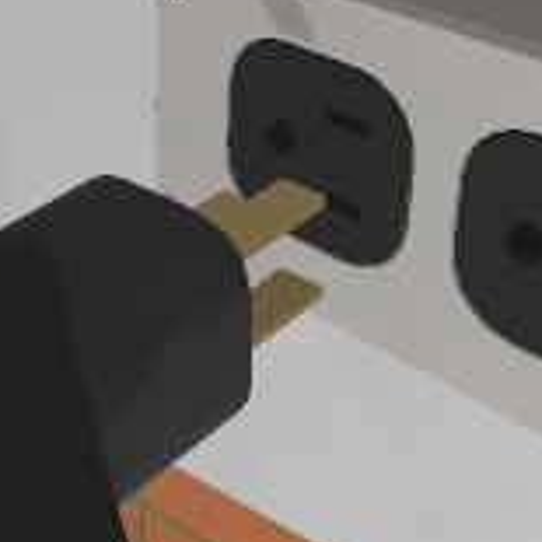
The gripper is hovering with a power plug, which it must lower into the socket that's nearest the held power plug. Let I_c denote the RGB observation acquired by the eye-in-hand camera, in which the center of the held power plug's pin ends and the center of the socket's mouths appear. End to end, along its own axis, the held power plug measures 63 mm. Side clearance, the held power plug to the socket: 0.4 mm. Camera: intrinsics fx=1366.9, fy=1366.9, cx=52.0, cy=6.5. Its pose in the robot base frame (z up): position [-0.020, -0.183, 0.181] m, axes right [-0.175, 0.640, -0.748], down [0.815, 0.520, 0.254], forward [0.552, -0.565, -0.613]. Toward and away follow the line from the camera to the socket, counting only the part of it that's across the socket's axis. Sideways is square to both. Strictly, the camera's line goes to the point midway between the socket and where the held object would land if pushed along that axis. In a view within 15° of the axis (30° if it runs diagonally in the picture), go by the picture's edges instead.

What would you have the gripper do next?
Swing the power plug's rear end 3.7° up in the image, pivoting on its leading end. Shift the power plug 5.4 mm up in the image and 6.6 mm away from the camera. Then slide it straight in.

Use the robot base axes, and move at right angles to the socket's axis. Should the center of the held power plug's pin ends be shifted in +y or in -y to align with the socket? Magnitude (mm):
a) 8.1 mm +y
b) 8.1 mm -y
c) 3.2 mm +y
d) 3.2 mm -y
b

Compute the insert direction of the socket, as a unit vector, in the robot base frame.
[0.00, 0.00, -1.00]

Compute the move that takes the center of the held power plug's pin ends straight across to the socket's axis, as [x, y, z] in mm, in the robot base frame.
[2.8, -8.1, 0.0]
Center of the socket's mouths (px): (313, 152)
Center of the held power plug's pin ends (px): (270, 221)
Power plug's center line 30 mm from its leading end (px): (102, 333)
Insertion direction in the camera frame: [0.75, -0.25, 0.61]
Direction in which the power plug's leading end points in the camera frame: [0.71, -0.31, 0.63]
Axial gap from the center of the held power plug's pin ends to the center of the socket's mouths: 19.1 mm
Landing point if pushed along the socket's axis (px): (364, 171)
